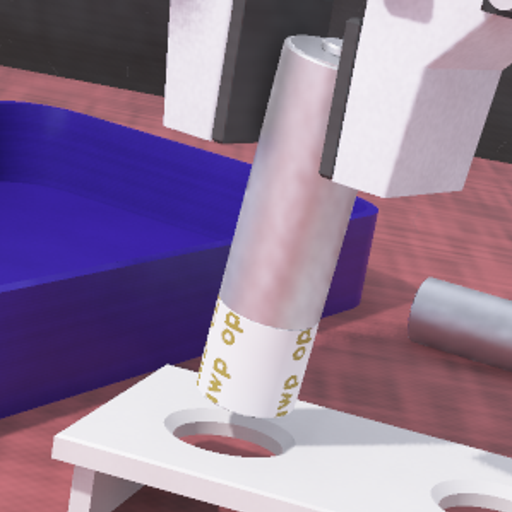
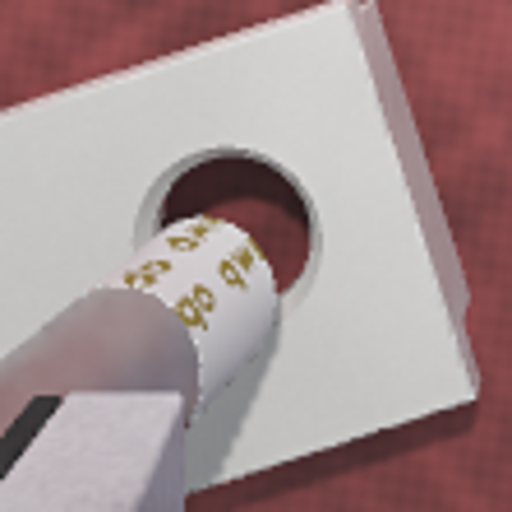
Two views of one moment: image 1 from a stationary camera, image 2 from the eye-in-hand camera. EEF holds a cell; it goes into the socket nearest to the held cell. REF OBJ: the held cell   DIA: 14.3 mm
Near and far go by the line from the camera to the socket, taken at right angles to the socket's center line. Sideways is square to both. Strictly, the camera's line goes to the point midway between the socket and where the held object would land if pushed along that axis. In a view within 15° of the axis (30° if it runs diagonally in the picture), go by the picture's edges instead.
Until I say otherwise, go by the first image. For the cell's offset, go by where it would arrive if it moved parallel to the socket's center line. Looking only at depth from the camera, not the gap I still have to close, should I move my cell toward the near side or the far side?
Toward the near side.
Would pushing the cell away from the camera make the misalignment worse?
Yes
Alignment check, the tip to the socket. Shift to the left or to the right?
left
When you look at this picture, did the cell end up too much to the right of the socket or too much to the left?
right
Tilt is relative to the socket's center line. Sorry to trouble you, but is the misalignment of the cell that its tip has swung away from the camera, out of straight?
Yes
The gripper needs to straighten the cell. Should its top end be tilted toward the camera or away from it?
away
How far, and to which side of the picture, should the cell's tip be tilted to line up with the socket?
5° to the right
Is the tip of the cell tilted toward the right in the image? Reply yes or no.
no
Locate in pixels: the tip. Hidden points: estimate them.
(245, 395)
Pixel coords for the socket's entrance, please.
(230, 432)
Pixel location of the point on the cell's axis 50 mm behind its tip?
(339, 53)
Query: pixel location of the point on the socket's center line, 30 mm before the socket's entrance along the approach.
(266, 226)
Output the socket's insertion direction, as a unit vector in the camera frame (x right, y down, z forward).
[-0.20, 0.91, 0.36]
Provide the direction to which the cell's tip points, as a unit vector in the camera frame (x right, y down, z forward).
[-0.28, 0.84, 0.46]
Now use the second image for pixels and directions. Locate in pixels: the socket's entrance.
(227, 243)
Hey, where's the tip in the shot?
(206, 293)
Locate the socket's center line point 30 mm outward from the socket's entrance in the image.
(85, 441)
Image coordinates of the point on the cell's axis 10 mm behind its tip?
(148, 348)
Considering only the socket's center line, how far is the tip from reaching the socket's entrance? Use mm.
5.3 mm
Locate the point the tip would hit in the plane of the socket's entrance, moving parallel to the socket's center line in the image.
(226, 264)
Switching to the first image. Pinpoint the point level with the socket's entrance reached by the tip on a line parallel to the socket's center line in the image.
(239, 429)
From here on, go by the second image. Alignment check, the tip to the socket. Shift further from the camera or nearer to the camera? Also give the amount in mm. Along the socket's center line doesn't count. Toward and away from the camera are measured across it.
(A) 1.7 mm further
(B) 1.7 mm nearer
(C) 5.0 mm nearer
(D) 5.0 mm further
B
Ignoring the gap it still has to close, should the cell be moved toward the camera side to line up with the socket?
Yes
